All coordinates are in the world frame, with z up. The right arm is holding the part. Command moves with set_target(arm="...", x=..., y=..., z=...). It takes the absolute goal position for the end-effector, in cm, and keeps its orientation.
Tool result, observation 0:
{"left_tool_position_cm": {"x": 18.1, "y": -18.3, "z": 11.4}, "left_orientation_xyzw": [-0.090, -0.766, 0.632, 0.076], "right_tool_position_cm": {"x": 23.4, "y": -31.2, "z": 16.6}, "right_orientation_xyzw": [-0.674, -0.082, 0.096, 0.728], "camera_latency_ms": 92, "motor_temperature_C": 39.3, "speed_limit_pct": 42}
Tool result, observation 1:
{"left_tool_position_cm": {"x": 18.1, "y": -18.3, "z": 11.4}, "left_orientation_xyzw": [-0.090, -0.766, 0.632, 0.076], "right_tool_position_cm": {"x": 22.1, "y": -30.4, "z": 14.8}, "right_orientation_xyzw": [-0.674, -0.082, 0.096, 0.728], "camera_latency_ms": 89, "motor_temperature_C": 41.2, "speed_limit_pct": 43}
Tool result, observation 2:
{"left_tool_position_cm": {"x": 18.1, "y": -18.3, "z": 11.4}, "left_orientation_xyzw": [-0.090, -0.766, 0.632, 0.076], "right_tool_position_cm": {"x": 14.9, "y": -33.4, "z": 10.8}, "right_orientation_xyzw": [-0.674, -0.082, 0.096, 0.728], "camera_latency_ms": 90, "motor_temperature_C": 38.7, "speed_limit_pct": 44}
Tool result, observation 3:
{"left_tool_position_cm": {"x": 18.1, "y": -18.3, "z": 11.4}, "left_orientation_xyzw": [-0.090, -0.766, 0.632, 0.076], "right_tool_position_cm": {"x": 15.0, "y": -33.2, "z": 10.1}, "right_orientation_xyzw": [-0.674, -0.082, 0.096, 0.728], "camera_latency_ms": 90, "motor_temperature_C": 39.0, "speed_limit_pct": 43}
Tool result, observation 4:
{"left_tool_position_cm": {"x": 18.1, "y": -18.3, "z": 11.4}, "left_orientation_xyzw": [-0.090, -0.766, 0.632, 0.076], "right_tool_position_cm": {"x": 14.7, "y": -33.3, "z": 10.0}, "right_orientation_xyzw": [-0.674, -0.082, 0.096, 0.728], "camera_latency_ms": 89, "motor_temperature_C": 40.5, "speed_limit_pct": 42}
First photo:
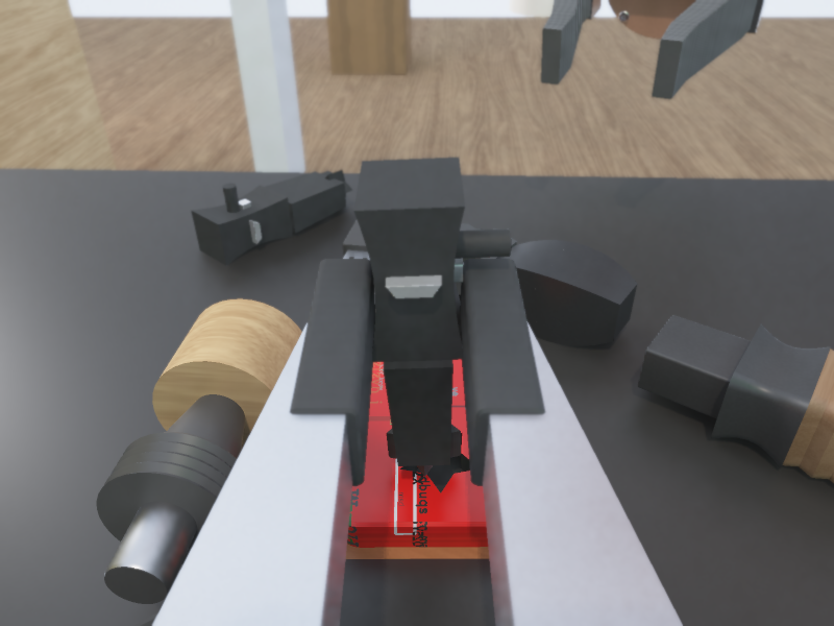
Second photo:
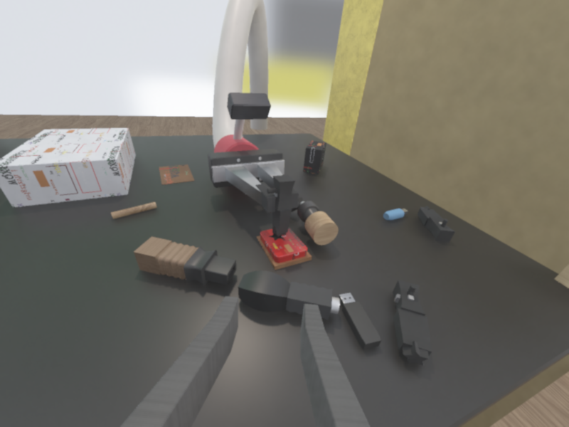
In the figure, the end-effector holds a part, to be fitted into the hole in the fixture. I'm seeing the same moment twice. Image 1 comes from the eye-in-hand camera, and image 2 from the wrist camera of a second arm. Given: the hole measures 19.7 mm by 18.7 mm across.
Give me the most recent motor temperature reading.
40.5 C
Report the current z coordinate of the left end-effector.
11.4
